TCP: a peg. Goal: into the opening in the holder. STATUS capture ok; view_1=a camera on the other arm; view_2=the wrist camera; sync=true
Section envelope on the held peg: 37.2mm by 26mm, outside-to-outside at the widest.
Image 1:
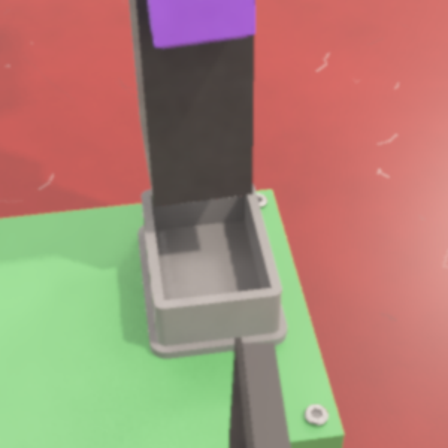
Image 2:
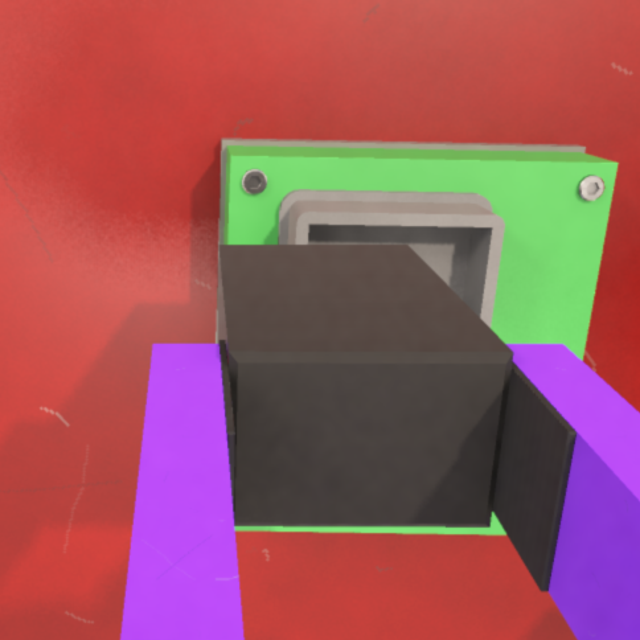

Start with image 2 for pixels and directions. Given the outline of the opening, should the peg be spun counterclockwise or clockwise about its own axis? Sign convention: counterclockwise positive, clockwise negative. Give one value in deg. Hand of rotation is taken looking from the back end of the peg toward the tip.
-1
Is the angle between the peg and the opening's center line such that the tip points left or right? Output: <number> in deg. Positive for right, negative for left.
1
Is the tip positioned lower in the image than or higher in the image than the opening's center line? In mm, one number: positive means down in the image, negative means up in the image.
0.6
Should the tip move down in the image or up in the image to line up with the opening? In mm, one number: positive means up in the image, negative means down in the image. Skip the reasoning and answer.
0.6
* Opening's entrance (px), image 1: x=207, y=239
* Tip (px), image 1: x=193, y=158
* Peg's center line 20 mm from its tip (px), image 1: x=190, y=100
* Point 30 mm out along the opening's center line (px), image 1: x=205, y=154
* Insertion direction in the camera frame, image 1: [0.03, 0.77, 0.63]
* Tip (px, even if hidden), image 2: x=309, y=306
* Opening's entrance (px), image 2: x=394, y=289
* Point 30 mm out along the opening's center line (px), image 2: x=428, y=330
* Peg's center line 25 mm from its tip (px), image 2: x=325, y=345
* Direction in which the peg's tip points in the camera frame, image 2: [0.01, -0.37, 0.93]
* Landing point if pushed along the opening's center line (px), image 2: x=302, y=292
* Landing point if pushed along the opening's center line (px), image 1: x=194, y=190
